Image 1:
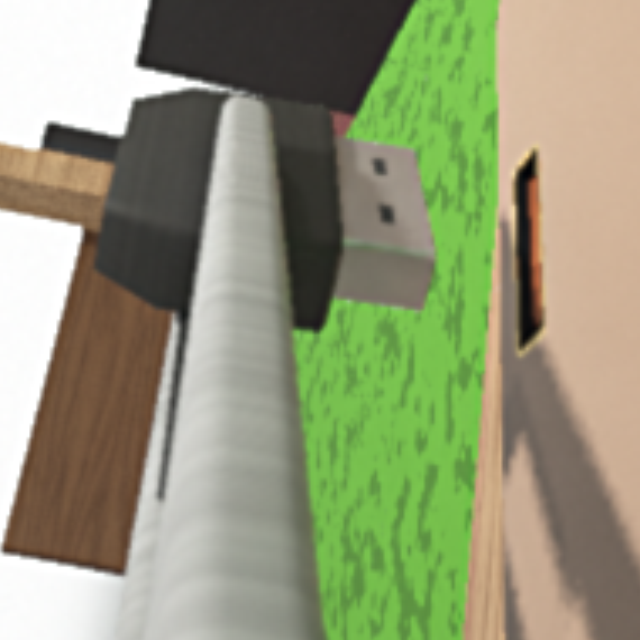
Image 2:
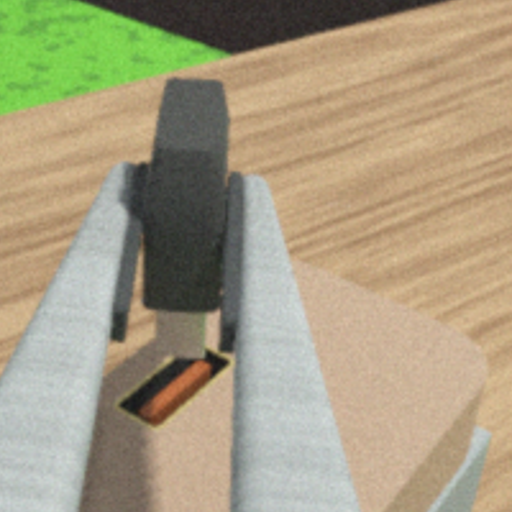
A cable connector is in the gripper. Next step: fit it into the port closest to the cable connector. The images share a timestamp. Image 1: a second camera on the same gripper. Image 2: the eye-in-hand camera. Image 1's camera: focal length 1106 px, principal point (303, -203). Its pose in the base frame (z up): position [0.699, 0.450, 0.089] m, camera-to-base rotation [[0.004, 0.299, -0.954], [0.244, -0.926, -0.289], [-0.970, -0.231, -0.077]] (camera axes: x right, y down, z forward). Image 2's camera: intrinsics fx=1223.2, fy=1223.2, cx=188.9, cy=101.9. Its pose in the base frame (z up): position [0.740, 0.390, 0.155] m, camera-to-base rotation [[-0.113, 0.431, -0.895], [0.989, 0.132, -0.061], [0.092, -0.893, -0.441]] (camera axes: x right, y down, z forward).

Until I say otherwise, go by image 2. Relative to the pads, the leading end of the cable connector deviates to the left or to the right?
right

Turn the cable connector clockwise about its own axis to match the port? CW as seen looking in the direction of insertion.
yes

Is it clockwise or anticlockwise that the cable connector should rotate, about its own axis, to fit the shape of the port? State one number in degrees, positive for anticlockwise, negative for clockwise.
-32

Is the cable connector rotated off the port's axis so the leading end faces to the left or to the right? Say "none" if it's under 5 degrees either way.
none

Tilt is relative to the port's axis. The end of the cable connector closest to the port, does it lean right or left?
It leans right.

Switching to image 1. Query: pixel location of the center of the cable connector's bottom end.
(418, 224)

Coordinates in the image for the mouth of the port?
(528, 246)

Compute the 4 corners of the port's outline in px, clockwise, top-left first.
(537, 145), (544, 330), (518, 354), (514, 173)

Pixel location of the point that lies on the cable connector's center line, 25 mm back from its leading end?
(162, 184)

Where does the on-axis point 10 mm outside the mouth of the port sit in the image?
(429, 225)

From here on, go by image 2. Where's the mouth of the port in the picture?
(176, 383)

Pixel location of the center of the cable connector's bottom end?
(183, 316)

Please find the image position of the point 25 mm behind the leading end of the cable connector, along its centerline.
(189, 146)

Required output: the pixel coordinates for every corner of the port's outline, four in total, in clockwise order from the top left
(115, 406), (194, 341), (233, 361), (156, 429)

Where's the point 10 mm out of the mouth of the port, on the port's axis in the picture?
(183, 322)

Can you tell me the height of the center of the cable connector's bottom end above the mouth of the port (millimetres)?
11.1 mm

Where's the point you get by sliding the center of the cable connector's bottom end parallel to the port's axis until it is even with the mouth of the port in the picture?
(175, 383)

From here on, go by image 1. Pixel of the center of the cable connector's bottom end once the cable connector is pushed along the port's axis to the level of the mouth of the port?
(528, 247)
